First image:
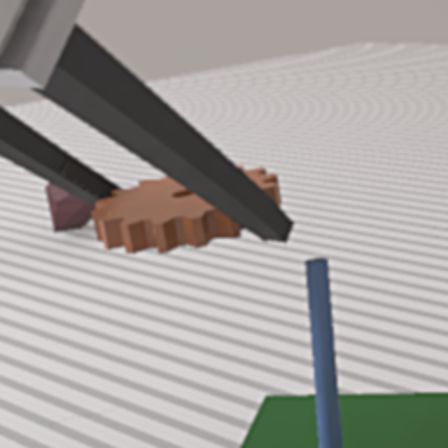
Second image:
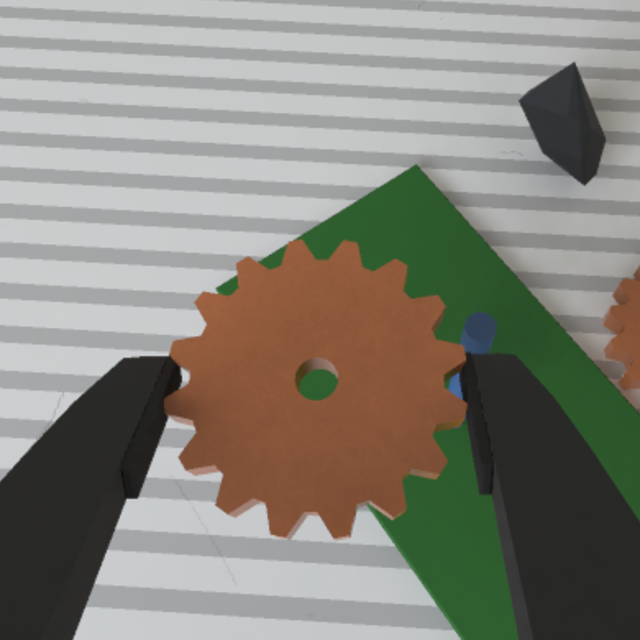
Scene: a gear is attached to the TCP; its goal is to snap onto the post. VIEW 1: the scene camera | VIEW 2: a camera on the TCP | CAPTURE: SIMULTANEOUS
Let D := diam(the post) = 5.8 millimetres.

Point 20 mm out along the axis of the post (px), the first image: (310, 179)
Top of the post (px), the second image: (480, 326)
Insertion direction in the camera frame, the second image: [-0.01, 0.47, 0.88]
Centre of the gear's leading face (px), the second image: (319, 389)
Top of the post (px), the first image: (316, 260)
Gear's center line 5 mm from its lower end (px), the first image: (186, 202)

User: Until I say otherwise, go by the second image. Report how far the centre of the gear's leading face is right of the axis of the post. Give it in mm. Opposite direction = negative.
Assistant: -26
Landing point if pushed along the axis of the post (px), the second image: (323, 407)

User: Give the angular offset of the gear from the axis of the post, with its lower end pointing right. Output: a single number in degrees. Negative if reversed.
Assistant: 0
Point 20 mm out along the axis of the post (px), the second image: (495, 279)

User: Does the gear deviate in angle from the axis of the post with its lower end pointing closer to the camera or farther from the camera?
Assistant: Farther

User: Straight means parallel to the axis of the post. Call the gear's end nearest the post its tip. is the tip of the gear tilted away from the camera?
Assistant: yes
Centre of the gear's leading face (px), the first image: (190, 221)
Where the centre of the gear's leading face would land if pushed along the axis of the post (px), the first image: (193, 260)

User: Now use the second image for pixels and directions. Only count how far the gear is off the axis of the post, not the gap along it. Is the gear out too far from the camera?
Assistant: No

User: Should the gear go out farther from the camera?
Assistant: Yes
